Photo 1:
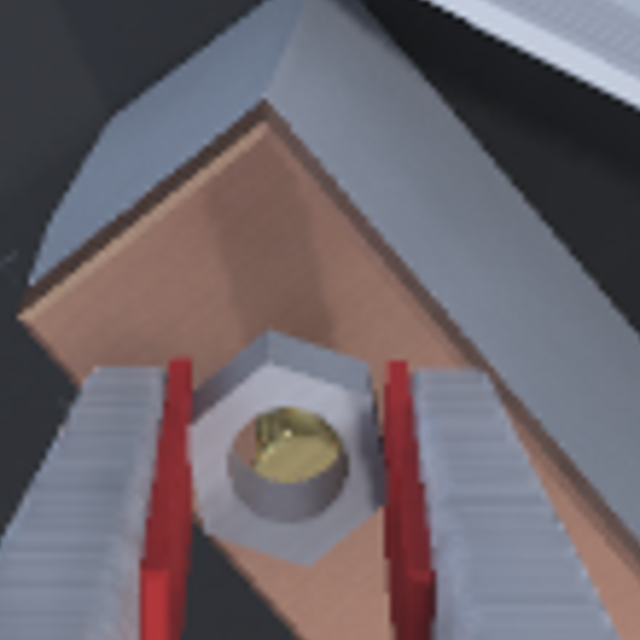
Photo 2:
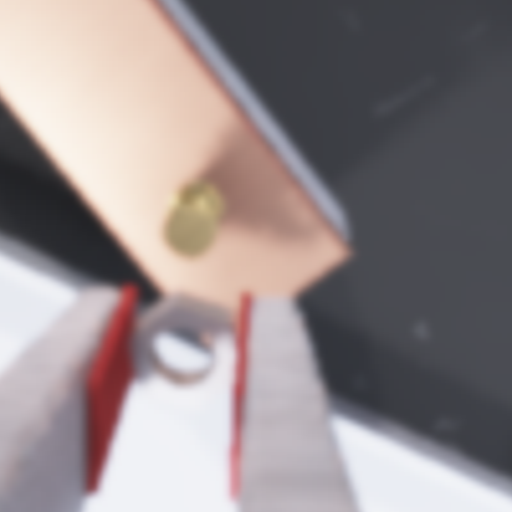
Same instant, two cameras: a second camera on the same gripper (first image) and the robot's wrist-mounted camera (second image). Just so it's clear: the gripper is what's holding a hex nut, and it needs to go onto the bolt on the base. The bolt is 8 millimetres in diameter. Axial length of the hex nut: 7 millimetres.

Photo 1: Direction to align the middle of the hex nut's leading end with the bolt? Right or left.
right
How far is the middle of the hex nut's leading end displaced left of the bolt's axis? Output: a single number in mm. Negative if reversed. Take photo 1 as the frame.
1.1
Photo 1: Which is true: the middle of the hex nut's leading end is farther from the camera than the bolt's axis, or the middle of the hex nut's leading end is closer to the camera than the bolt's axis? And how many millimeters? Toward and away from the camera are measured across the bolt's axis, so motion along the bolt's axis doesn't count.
closer, 10.6 mm
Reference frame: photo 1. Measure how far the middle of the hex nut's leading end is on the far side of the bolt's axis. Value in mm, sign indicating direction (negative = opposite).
-10.6
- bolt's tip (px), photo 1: (303, 483)
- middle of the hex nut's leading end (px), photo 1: (288, 426)
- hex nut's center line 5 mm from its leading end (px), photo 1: (288, 455)
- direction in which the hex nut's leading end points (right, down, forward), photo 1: [0.00, -0.16, 0.99]
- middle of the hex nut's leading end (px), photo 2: (188, 340)
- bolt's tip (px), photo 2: (188, 233)
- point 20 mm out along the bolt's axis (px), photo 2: (177, 274)
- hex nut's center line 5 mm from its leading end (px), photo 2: (185, 354)
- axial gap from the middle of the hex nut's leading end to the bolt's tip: 14.7 mm
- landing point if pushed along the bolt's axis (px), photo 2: (195, 305)
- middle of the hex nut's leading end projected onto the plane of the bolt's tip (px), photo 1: (288, 352)
